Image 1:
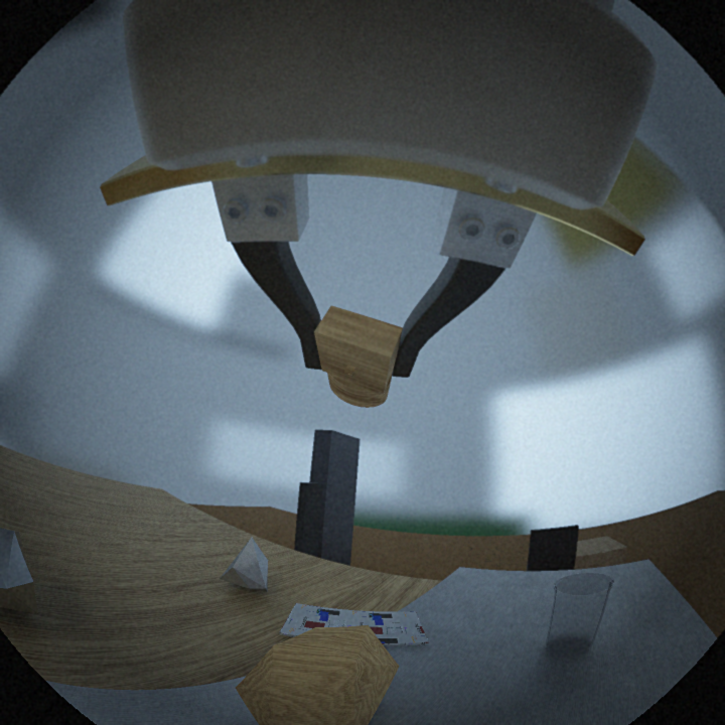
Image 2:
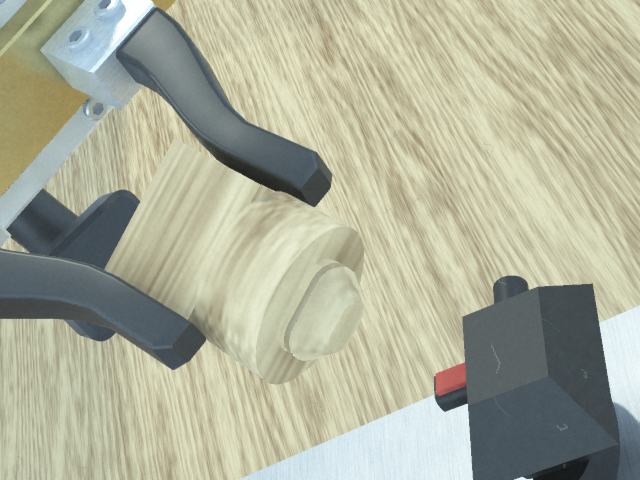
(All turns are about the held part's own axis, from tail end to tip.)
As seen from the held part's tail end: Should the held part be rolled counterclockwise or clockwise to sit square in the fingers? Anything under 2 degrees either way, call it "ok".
counterclockwise

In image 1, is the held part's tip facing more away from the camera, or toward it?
away

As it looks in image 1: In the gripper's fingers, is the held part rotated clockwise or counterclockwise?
clockwise

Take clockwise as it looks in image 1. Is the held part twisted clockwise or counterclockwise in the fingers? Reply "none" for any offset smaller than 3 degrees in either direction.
clockwise
